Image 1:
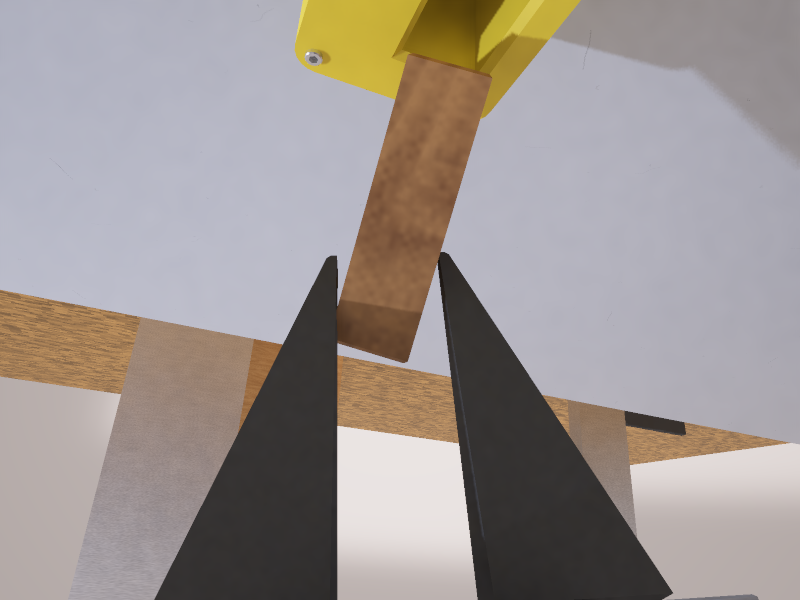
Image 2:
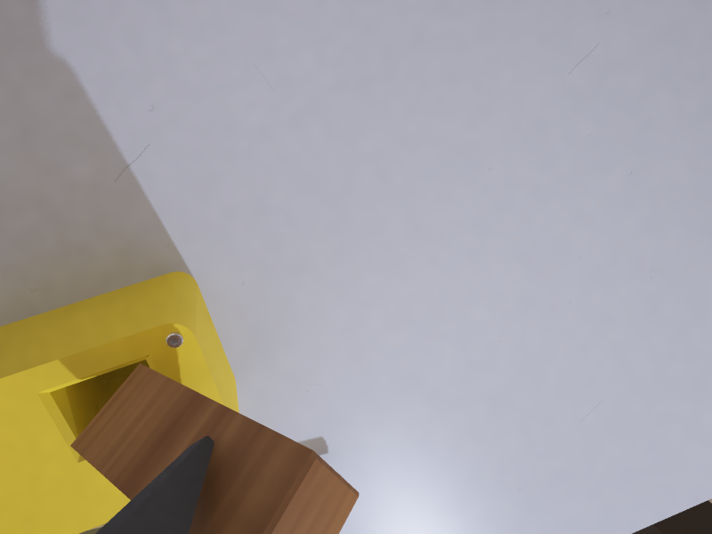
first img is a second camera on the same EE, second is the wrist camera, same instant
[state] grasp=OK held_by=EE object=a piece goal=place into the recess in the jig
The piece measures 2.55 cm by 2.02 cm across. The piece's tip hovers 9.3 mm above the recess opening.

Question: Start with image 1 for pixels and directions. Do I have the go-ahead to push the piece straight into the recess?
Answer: No. Swing the piece's back end 16 deg right and 30 deg towards the camera, pivoting on its tip. Roll it 21 deg clockwise, as seen from its back end. Shift the piece 2.9 mm right and 5.9 mm towards the camera. Then guide it straight in.
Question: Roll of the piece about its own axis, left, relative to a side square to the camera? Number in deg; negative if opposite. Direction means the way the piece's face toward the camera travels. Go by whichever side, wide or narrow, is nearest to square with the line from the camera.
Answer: 4
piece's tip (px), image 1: (450, 77)
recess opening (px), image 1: (463, 30)
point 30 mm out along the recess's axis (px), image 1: (461, 126)
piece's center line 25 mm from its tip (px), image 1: (422, 175)
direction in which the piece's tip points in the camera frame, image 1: [0.28, -0.95, -0.13]
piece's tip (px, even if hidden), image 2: (131, 420)
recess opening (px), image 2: (113, 409)
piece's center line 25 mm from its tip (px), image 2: (178, 451)
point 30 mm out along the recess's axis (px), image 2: (92, 481)
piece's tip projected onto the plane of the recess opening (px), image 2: (135, 401)
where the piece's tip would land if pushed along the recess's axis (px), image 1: (451, 50)
